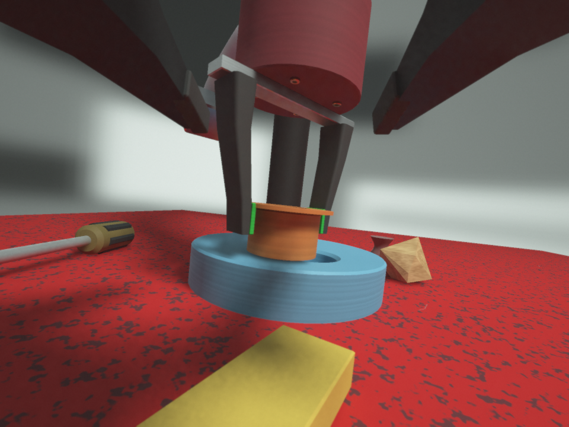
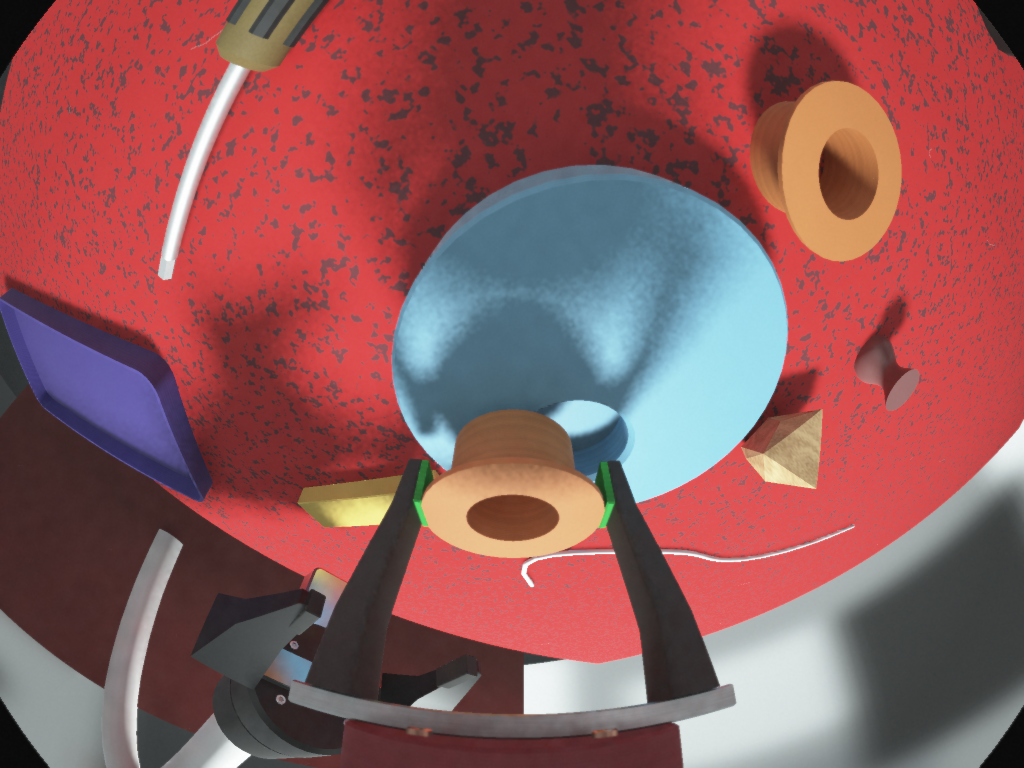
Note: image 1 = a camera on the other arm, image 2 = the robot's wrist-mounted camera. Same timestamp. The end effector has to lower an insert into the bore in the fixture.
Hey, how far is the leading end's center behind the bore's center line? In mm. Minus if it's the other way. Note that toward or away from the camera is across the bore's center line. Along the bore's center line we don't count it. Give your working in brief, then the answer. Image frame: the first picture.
The first picture: leading end at [281, 252], bore at [305, 253]
The second picture: leading end at [513, 452], bore at [572, 448]
Let g be the gap along the axis, d the offset away from the first picture's camera, and s the offset to the right in the first picture
s ≈ -14.3 mm
In the first picture it looks -0.7 mm out along the axis: 0.98 g + 0.18 d + 0.01 s = -0.7
In the second picture it looks -20.0 mm across the axis (right is positive): 0.85 d + 0.53 s = -20.0
Solving: g = 2.1 mm, d = -14.6 mm
=> -14.6

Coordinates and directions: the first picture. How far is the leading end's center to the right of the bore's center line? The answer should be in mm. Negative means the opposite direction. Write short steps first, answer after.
Leading end at [281, 252], bore at [305, 253]
Gap along the axis ≈ 2.2 mm
Pushed straight in, it lands at [280, 255]
Its miss has a component of 23.8 px to the left
Scale that way ≈ 1.67 px/mm
Offset = 23.8 / 1.67 = 14.3 mm
=> -14.3
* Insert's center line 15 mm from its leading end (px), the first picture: [284, 226]
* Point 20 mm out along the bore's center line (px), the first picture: [308, 222]
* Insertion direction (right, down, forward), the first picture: [-0.10, 0.99, 0.04]
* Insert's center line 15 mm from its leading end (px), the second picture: [512, 488]
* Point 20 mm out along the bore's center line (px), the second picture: [578, 495]
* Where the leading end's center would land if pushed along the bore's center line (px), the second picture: [513, 447]
